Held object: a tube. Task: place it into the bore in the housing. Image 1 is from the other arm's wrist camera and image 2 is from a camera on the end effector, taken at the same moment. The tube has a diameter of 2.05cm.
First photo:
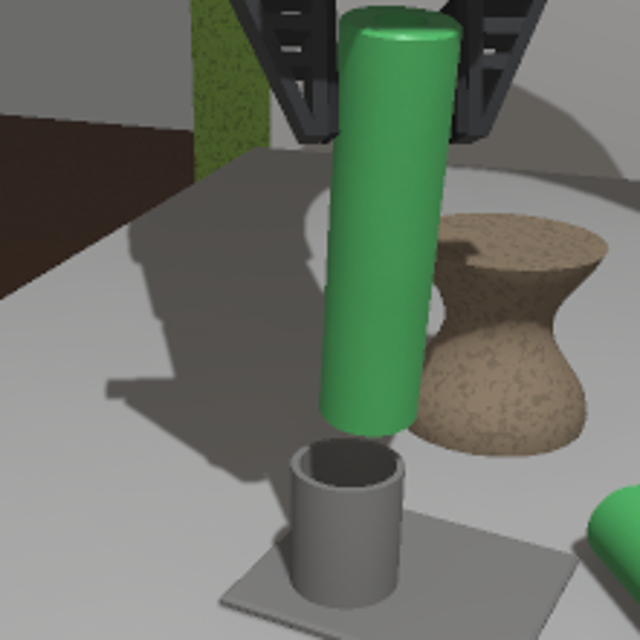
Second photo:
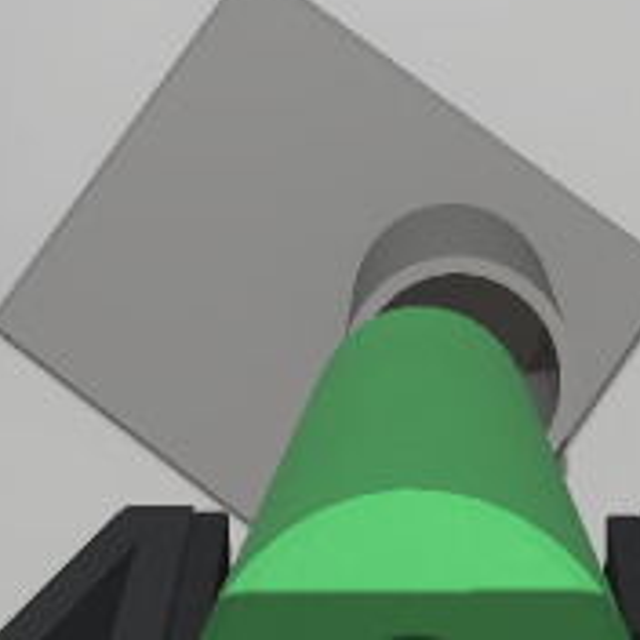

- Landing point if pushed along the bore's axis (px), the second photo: x=420, y=381
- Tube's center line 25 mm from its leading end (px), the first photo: x=377, y=301
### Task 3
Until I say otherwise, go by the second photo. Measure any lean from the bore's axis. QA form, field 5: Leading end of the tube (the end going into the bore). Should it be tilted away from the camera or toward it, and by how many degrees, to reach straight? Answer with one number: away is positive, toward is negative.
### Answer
-8°
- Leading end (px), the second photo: x=420, y=423
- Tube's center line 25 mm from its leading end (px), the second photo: x=419, y=482
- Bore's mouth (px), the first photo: x=348, y=463
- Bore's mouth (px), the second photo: x=458, y=378
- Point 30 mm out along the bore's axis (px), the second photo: x=467, y=491
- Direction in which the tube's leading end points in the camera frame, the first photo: [-0.06, 0.82, 0.57]
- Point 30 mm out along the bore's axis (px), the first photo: x=353, y=331
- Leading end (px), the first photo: x=368, y=408
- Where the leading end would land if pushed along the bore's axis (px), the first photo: x=365, y=462
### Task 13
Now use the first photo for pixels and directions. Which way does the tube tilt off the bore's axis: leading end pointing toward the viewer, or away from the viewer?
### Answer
Away
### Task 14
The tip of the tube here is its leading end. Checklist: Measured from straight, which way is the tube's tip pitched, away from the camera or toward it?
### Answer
The tip is pitched 8° away from the camera.
